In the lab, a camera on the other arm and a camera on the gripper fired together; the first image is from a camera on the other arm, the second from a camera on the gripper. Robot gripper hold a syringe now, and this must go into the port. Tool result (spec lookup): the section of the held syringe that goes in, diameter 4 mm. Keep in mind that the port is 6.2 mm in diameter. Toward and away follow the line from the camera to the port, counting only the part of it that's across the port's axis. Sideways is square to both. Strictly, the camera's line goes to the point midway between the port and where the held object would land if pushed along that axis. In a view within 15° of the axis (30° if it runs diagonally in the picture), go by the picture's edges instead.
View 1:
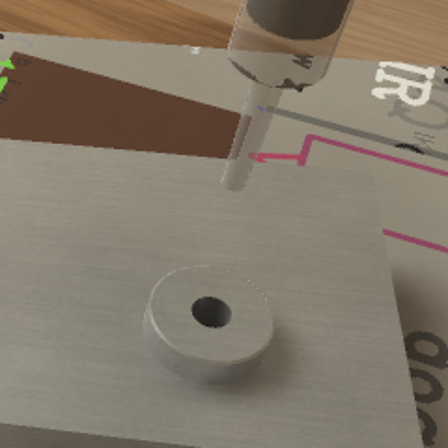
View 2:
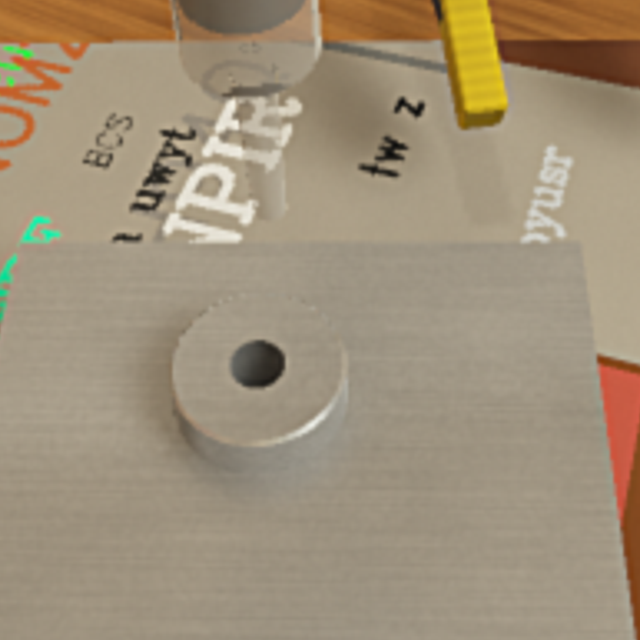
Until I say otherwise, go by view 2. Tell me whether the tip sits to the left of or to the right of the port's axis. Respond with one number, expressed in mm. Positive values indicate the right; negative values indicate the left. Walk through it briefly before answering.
Tip at x=269, y=207, port at x=257, y=364
Gap along the axis ≈ 27.6 mm
Pushed straight in, it lands at x=284, y=374
Its miss has a component of 25.3 px to the right
Scale that way ≈ 9.22 px/mm
Offset = 25.3 / 9.22 = 2.7 mm
Answer: 2.7
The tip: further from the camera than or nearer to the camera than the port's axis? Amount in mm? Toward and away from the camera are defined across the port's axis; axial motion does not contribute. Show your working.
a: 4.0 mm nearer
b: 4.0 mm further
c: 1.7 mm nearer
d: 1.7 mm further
View 2: tip at x=269, y=207, port at x=257, y=364
View 1: tip at x=233, y=183, port at x=211, y=312
Let g be the gap along the axis, d the offset away from view 2's camera, and s the offset to the right in view 2
s ≈ 2.7 mm
In view 2 it looks 14.2 mm out along the axis: 0.57 g + 0.82 d - 0.01 s = 14.2
In view 1 it looks 17.9 mm out along the axis: 0.64 g - 0.69 d - 0.33 s = 17.9
Solving: g = 27.5 mm, d = -1.7 mm
Answer: c
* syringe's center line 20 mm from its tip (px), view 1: x=273, y=69
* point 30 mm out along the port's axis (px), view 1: x=260, y=180
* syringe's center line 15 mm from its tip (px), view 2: x=256, y=101
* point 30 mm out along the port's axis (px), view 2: x=237, y=180
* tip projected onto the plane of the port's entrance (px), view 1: x=191, y=303
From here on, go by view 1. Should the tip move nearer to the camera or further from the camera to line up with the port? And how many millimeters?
0.4 mm nearer
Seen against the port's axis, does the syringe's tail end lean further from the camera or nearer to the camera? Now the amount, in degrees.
2° further
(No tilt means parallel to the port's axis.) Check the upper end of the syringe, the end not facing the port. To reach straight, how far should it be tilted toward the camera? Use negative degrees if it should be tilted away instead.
2°
